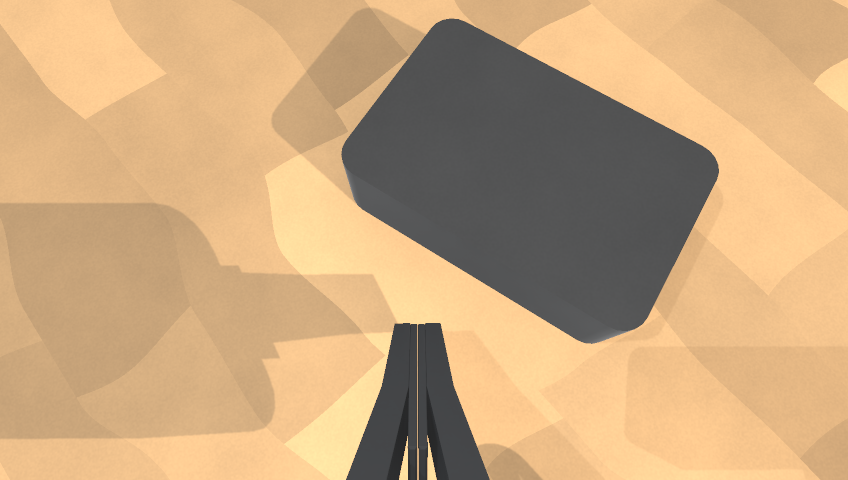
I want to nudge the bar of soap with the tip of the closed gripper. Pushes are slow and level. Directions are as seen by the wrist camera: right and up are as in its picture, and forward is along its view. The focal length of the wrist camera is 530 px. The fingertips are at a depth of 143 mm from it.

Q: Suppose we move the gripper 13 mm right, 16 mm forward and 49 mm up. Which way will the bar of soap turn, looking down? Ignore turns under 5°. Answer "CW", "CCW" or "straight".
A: CW

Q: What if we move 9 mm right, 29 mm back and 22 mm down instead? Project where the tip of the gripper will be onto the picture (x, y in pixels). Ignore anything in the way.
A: [456, 471]
